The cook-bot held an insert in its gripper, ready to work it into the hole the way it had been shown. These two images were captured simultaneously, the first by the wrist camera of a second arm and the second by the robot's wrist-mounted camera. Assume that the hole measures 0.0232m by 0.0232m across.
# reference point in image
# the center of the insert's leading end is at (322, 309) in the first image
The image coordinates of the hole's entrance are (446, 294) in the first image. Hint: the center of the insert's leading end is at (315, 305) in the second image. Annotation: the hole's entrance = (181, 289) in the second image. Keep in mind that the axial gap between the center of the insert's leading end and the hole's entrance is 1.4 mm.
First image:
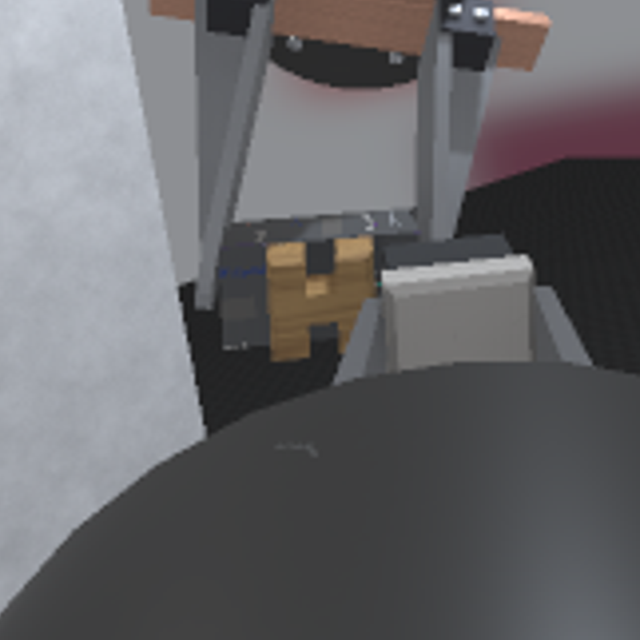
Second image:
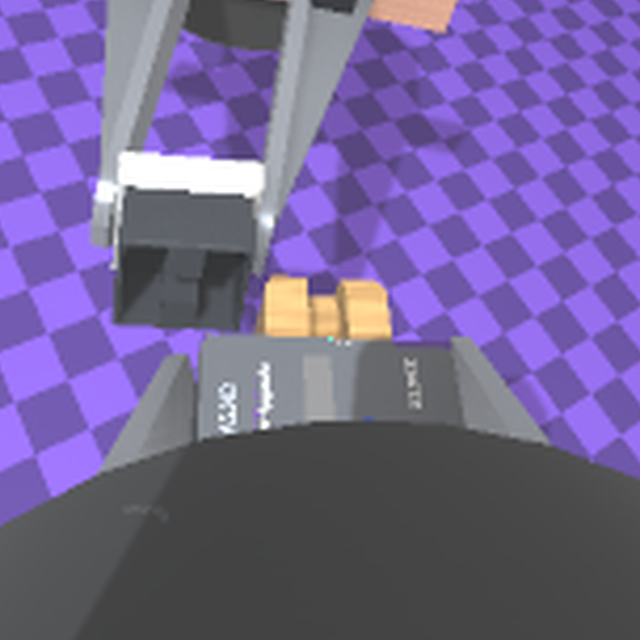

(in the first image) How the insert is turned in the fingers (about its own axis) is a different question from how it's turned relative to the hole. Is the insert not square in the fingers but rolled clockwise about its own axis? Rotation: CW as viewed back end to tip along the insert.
yes

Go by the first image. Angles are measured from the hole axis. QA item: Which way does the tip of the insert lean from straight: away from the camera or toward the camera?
The tip leans 7° toward the camera.

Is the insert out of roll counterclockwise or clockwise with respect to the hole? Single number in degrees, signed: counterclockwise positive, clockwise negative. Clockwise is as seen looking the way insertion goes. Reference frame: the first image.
1
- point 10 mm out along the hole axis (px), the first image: (439, 275)
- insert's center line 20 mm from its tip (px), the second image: (321, 402)
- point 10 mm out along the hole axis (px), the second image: (178, 332)
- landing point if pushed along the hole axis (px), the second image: (315, 299)
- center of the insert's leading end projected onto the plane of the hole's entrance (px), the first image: (322, 312)
